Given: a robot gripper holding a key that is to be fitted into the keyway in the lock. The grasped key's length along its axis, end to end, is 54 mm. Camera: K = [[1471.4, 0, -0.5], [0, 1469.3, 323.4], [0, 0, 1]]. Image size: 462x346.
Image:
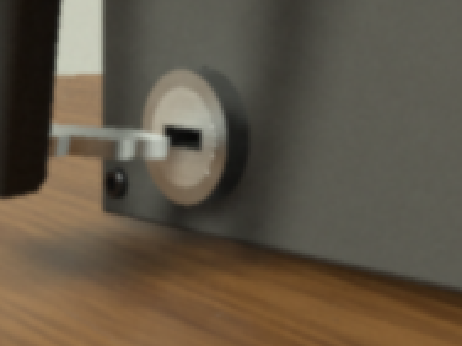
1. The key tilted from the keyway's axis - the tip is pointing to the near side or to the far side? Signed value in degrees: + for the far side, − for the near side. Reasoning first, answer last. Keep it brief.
If it were straight, the key would be seen about 52° from end-on
It's seen about 51° from end-on
Its tail end leans 52 - 51 = 1° to the near side, so its tip points to the far side
So: 1
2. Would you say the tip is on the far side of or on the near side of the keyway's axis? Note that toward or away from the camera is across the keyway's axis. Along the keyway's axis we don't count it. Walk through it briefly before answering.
Tip at [162, 146], keyway at [182, 137]
Gap along the axis ≈ 1.2 mm
Pushed straight in, it lands at [169, 145]
Its miss has a component of 13.8 px to the far side
Scale that way ≈ 4.33 px/mm
Offset = 13.8 / 4.33 = 3.2 mm
So: far side
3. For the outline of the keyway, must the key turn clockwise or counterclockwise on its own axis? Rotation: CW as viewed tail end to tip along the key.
counterclockwise
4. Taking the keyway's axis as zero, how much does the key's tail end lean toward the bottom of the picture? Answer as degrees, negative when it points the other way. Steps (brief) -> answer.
Tip at [162, 146]
10 mm back along its center line: [107, 143]
If it were straight, that would be at [106, 151]
The difference has a component of 8.5 px toward the top of the picture
At about 7.13 px/mm, that's 8.5 / 7.13 = 1.2 mm
Its tail end leans asin(1.2 / 10) = 7° that way, so its tip points toward the bottom of the picture
So: -7
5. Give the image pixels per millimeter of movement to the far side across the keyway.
4.4
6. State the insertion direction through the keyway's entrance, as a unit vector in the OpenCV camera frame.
[0.85, -0.14, 0.51]
